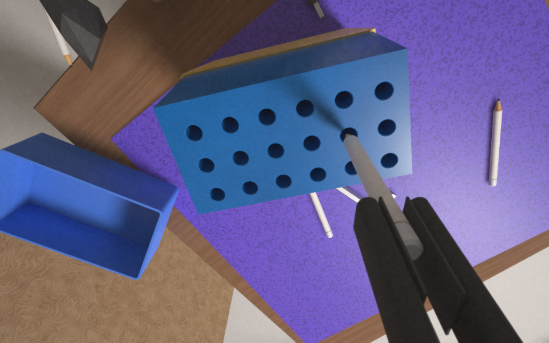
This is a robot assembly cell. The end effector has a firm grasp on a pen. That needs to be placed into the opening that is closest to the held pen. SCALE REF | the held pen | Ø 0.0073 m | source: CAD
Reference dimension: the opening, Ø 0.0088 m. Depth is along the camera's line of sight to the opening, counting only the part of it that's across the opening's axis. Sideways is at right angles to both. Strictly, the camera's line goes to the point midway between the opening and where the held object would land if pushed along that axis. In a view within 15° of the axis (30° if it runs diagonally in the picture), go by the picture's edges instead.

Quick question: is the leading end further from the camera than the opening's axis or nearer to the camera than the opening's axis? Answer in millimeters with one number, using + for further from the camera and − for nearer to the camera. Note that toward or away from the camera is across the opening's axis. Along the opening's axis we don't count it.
-1.6
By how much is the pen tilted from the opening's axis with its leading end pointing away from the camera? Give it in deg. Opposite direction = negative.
4.0
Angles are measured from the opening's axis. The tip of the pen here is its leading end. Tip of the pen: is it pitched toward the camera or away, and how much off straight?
Away, 4.0°
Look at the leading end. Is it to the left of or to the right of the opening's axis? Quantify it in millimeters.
0.7 mm left
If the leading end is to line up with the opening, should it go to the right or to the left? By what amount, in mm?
0.7 mm right
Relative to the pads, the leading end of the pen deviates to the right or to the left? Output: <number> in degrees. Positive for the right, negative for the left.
1.2
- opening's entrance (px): (348, 135)
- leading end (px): (346, 133)
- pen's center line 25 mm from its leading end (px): (355, 151)
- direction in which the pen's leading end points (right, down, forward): [0.02, -0.43, 0.90]
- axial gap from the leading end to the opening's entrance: 0.2 mm
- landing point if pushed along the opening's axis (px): (346, 133)
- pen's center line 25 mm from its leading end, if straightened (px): (356, 155)
